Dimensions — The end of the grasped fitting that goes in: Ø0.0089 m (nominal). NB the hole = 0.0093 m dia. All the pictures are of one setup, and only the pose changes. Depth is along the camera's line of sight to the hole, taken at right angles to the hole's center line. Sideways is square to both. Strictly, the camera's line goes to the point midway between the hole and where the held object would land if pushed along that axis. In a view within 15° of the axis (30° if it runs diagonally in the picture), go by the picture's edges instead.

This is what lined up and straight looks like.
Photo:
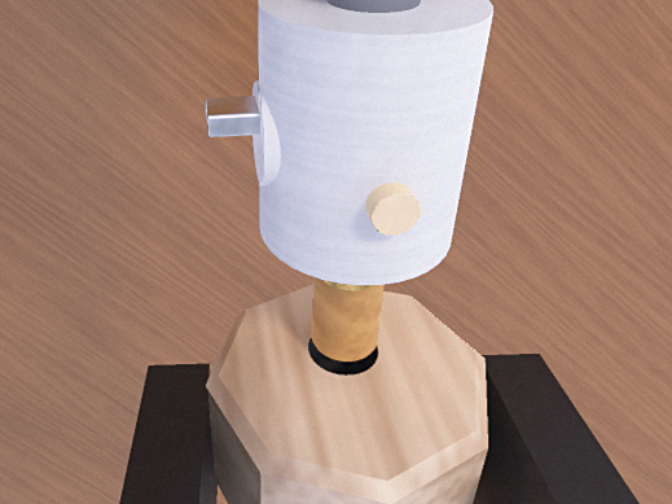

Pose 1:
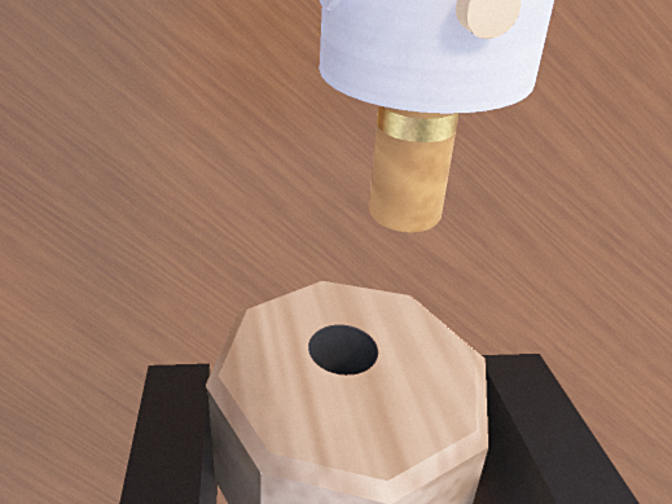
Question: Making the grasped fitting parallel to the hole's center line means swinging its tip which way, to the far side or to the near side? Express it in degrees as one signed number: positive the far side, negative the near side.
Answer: 0

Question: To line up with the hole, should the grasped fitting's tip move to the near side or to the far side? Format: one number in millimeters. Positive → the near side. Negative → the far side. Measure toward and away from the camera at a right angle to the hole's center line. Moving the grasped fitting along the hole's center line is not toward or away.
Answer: +4.3

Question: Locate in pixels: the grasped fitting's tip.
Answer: [404, 213]

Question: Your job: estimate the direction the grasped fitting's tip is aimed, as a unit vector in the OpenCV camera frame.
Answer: [0.01, 0.86, 0.51]

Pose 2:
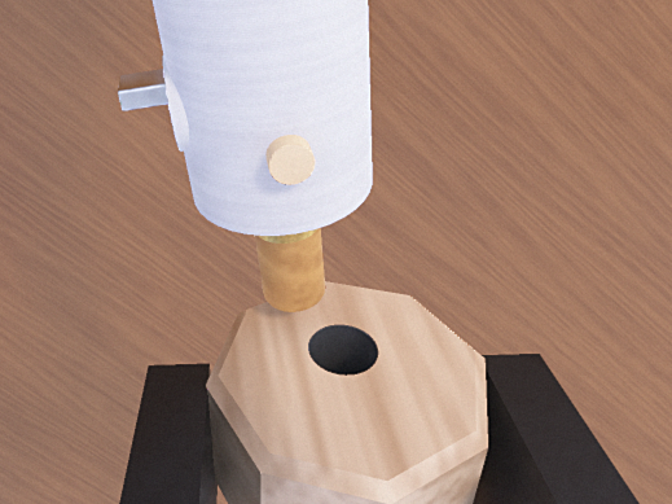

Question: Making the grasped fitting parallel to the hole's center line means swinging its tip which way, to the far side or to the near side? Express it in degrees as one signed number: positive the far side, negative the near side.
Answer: -2

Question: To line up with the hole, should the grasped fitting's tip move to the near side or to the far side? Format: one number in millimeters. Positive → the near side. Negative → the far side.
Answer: +5.9

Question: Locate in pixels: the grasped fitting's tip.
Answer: [294, 291]

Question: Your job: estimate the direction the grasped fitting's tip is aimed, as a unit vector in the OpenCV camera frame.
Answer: [0.12, 0.84, 0.54]

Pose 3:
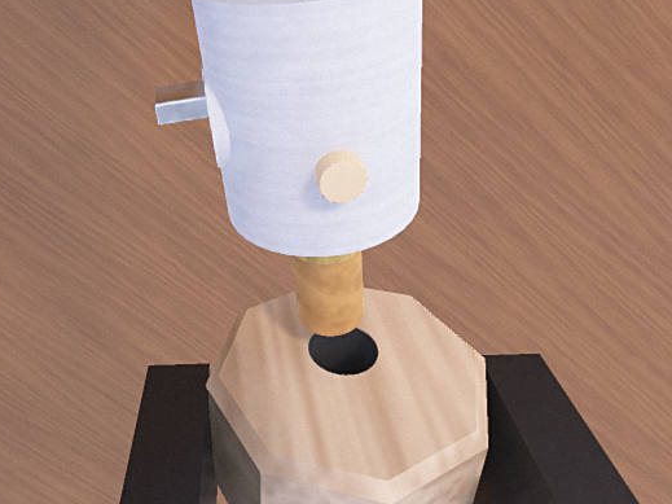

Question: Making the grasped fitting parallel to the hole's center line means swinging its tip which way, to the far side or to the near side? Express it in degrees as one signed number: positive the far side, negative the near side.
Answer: -1

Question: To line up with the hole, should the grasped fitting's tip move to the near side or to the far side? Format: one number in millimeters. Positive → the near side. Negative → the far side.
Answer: +1.5

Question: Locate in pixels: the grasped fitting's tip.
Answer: [331, 313]

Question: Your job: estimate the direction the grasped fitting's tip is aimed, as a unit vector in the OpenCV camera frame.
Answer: [0.12, 0.85, 0.52]

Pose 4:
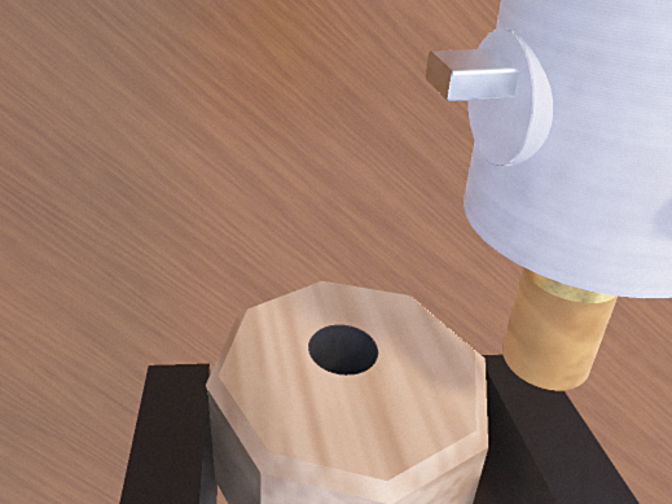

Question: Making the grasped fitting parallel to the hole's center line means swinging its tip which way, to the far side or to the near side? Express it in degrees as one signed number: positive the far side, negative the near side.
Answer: 0

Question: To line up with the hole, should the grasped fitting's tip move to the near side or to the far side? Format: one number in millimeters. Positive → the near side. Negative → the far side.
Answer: -5.7

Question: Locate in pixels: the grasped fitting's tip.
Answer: [544, 360]

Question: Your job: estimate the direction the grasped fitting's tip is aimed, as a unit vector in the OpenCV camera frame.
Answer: [0.01, 0.86, 0.51]

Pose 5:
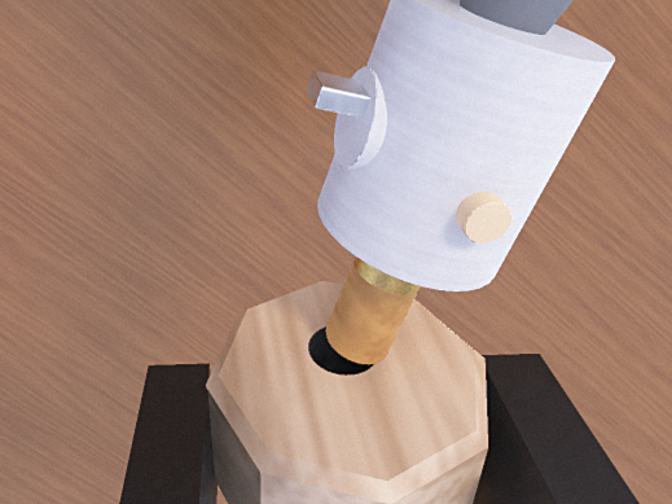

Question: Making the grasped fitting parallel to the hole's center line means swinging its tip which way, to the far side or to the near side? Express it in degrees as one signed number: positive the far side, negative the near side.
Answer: +5

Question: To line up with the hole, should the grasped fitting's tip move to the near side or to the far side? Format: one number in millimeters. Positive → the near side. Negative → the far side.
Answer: +0.4

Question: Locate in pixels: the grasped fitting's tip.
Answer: [356, 341]

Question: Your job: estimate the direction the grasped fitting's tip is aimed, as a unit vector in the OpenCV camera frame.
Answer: [-0.26, 0.84, 0.47]

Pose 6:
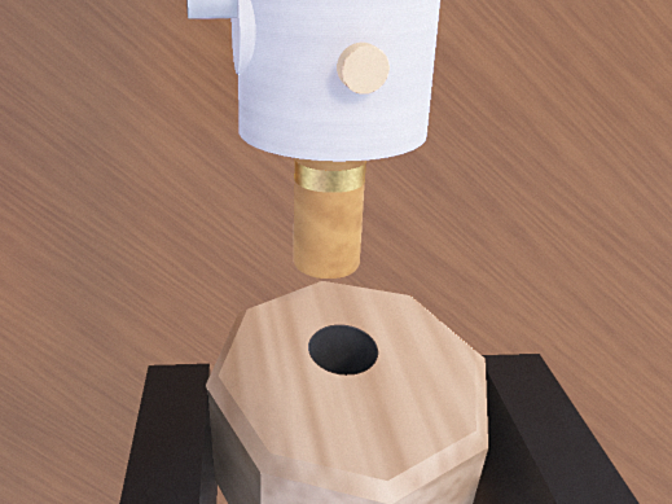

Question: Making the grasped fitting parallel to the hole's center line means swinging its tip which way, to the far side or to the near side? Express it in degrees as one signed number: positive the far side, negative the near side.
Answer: +8

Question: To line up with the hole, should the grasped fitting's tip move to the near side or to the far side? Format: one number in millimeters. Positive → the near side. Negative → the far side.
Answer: +4.1

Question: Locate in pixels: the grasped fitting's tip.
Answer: [326, 262]

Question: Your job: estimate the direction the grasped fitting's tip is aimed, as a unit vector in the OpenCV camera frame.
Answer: [0.01, 0.92, 0.38]

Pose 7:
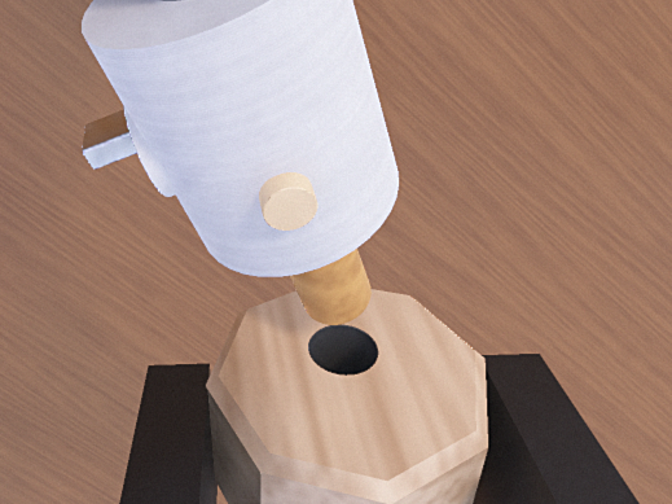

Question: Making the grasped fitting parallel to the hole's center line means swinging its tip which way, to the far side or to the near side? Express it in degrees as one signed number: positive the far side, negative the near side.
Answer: -13

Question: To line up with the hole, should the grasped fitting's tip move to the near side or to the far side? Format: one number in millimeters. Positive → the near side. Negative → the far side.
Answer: -0.7

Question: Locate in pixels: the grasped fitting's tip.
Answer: [338, 297]

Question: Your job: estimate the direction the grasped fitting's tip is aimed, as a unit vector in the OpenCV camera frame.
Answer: [0.33, 0.71, 0.62]
